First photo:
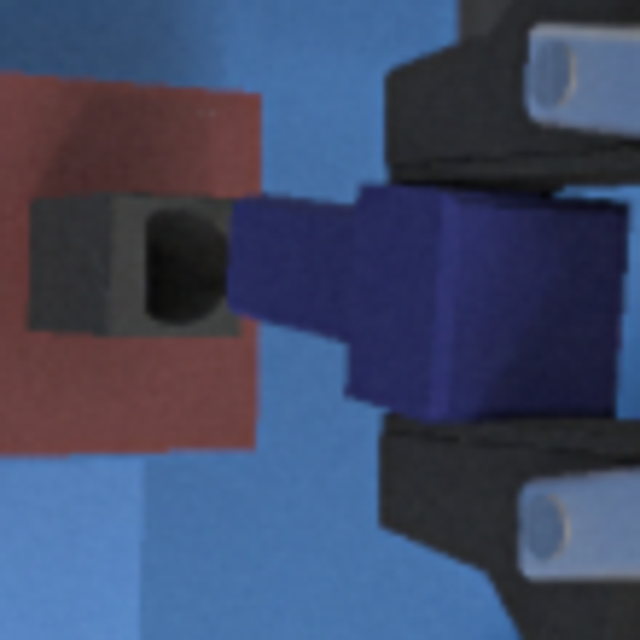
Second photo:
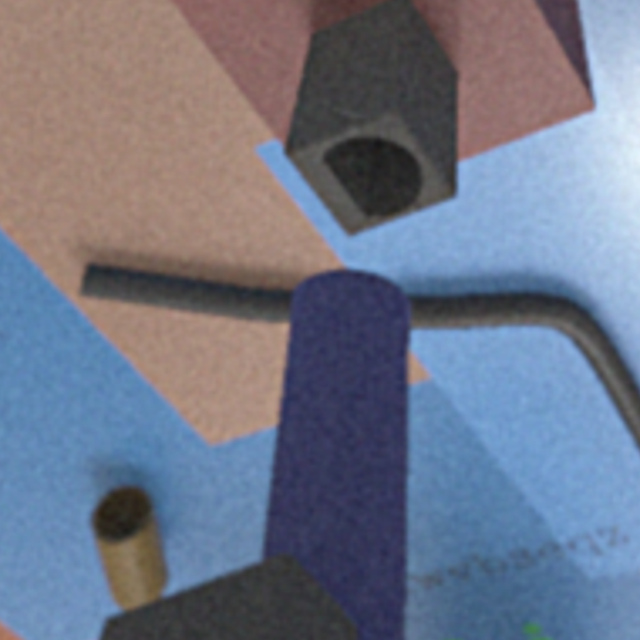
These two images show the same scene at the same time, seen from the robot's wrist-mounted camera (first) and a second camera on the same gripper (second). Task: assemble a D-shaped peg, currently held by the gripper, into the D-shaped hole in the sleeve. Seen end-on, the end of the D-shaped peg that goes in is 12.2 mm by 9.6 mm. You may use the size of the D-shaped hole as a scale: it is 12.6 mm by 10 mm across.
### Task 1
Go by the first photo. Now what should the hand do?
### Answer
Tilt the D-shaped peg's tail end 5 degrees up in the image, pivoting on its tip. Move the D-shaped peg 1 mm down in the image. Then guide it straight in.
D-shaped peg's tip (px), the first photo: (262, 256)
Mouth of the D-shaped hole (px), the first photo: (178, 265)
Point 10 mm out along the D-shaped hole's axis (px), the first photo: (218, 265)
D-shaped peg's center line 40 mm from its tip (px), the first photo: (480, 299)
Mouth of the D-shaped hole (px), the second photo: (370, 177)
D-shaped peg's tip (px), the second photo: (349, 307)
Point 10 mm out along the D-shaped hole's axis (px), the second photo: (362, 240)
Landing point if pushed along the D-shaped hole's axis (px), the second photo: (366, 173)
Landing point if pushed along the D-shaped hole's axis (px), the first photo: (178, 258)
